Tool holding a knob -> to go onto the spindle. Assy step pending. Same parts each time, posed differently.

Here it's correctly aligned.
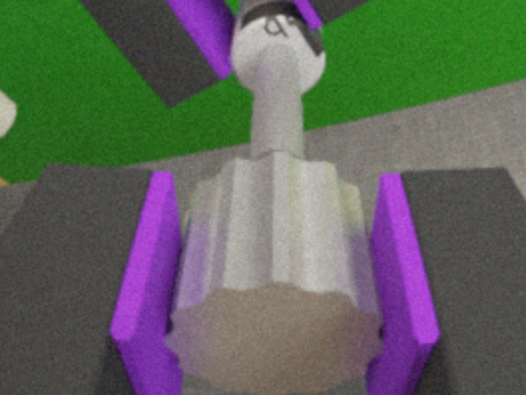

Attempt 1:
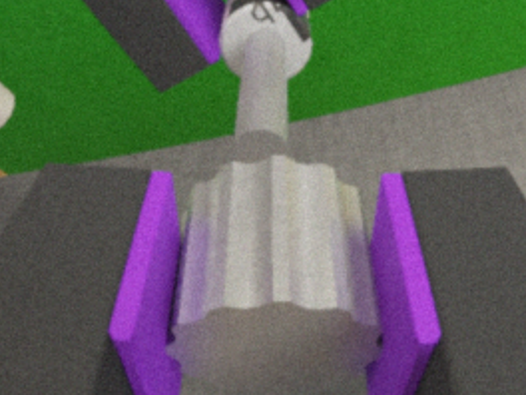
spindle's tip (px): [260, 151]

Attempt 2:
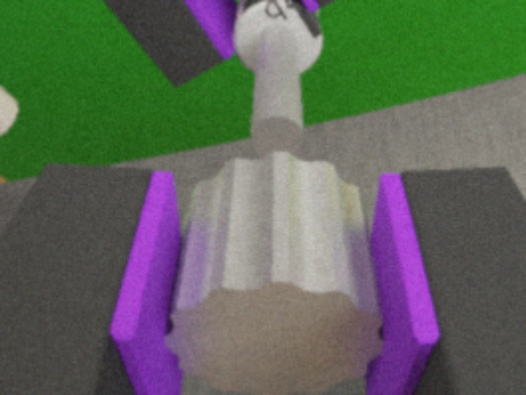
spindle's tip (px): [277, 137]

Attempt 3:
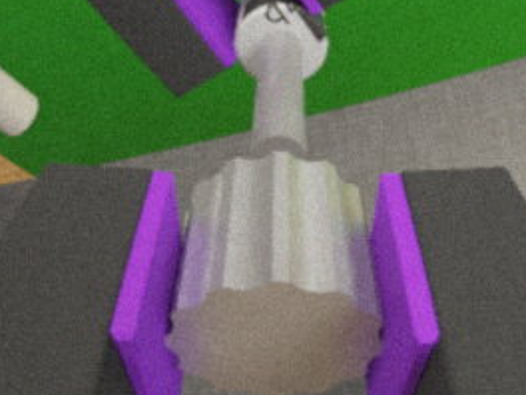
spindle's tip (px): [278, 157]

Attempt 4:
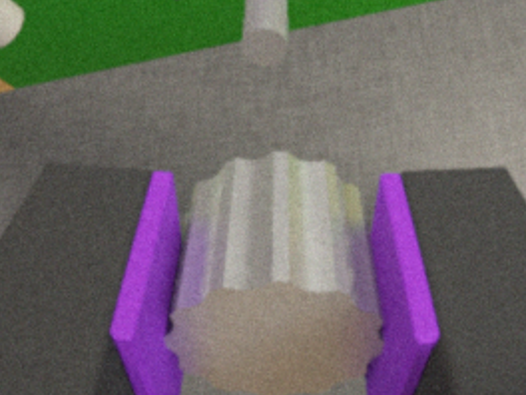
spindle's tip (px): [264, 47]

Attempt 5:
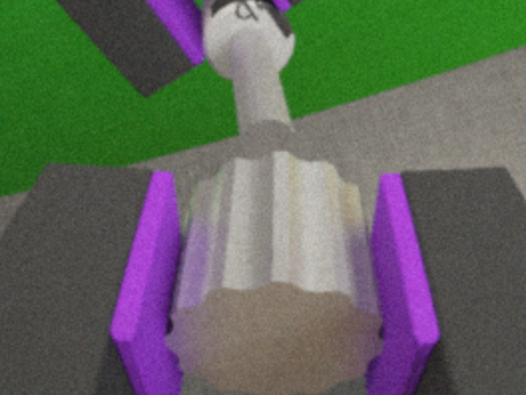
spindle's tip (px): [268, 141]

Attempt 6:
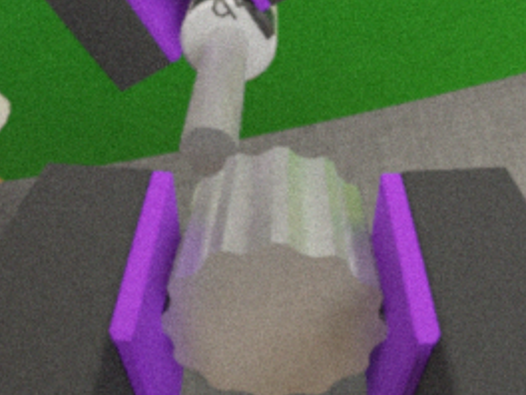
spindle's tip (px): [208, 150]

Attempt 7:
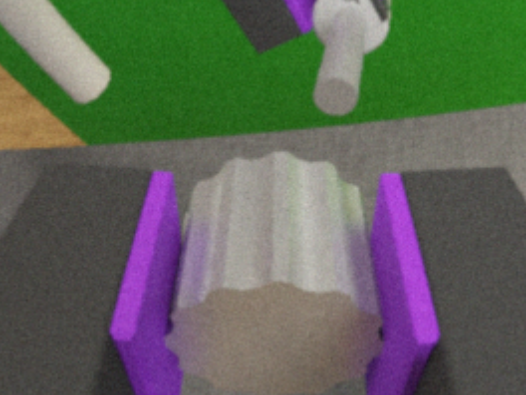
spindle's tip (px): [335, 97]
